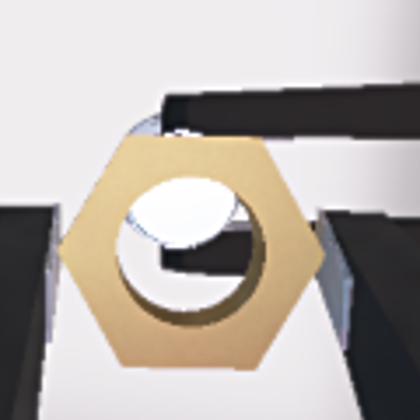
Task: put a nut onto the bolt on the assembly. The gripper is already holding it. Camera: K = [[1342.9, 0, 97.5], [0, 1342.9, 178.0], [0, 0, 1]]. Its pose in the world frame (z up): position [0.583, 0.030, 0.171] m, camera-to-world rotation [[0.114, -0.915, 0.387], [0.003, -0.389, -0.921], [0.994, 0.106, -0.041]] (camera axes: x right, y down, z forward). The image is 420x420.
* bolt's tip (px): (181, 190)
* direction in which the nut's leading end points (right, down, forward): [0.01, -0.04, 1.00]
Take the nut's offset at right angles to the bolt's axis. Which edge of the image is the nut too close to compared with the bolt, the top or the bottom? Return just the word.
bottom
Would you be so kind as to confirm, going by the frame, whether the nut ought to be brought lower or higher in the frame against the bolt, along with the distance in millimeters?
Higher, 5.3 mm
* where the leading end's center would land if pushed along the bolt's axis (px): (182, 230)
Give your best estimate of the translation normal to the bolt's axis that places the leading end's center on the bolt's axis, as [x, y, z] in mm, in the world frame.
[4.8, 2.2, -0.7]
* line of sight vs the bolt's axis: 3 degrees
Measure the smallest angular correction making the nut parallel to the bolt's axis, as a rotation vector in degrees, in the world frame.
[-2, -1, 0]
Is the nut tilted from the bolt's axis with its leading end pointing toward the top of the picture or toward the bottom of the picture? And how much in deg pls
0 degrees
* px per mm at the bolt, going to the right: 7.4
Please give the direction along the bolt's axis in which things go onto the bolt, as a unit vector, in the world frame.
[0.42, -0.91, 0.00]
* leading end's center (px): (185, 242)
